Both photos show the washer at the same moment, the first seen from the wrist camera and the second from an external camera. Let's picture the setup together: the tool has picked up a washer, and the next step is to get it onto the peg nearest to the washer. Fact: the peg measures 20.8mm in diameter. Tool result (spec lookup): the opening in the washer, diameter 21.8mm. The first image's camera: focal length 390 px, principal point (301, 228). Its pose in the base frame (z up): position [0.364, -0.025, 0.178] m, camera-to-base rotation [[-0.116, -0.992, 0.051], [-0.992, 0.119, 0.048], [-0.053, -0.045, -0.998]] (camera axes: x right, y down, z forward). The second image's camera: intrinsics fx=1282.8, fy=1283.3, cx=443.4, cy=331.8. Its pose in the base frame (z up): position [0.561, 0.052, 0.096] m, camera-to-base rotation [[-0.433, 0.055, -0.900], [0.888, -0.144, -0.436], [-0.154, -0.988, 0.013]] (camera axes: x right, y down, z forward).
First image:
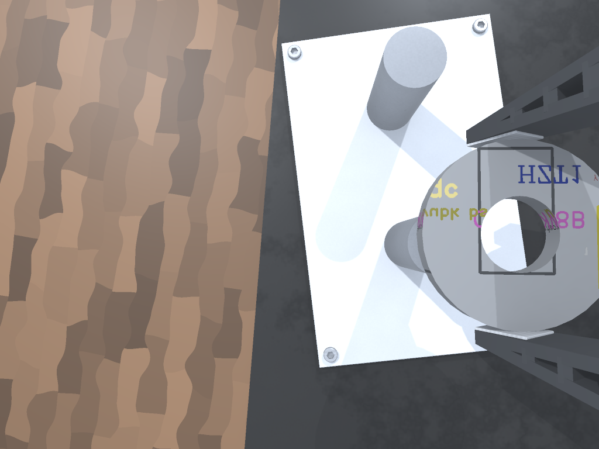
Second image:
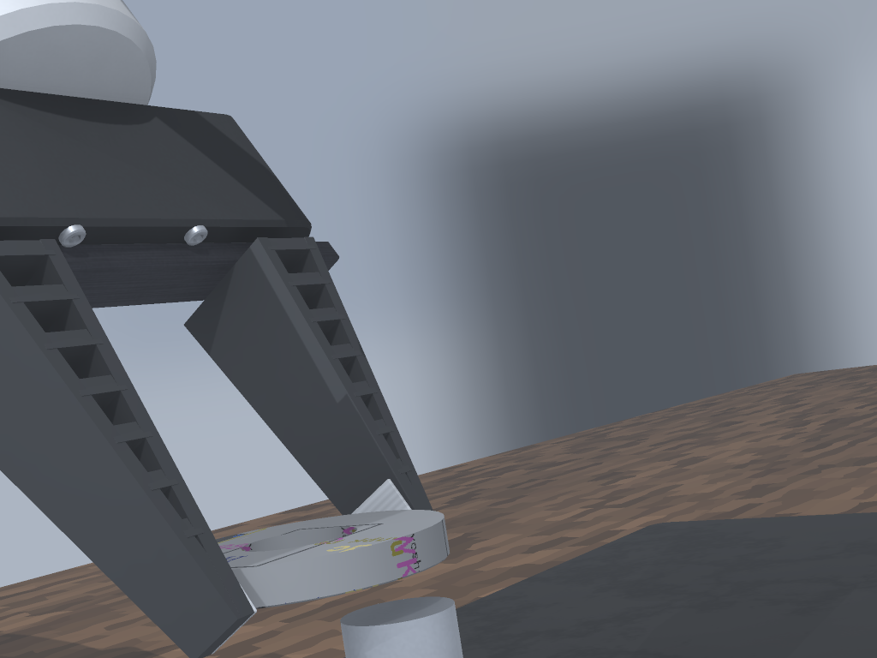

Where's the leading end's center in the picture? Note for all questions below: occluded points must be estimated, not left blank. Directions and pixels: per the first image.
(508, 235)
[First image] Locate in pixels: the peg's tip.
(440, 243)
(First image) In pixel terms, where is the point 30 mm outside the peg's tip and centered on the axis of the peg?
(477, 243)
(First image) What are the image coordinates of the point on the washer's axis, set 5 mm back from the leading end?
(516, 234)
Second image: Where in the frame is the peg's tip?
(397, 610)
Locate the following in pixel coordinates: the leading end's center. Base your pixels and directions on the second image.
(305, 575)
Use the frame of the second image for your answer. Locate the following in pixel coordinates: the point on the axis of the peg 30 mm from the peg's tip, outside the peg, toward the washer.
(371, 445)
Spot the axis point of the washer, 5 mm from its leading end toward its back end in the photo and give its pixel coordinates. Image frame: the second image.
(301, 549)
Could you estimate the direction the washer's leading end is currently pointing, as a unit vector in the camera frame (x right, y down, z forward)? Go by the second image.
[0.15, 0.99, -0.01]
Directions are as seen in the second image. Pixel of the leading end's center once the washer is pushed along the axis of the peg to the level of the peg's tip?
(311, 616)
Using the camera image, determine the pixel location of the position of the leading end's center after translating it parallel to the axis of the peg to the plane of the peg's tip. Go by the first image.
(497, 235)
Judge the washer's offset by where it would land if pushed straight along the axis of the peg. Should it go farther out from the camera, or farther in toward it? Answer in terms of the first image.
Farther in toward the camera, 18.0 mm.
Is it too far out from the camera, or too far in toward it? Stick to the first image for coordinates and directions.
Too far out from the camera, 18.0 mm.
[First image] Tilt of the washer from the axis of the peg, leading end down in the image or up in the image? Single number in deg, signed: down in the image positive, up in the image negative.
0
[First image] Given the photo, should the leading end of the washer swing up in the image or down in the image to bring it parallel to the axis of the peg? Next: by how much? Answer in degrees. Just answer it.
0°
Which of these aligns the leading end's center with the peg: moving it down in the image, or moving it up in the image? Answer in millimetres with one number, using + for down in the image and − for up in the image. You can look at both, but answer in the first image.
1.8
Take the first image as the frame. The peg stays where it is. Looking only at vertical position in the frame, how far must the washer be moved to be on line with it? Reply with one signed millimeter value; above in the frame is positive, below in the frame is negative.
-1.8 mm
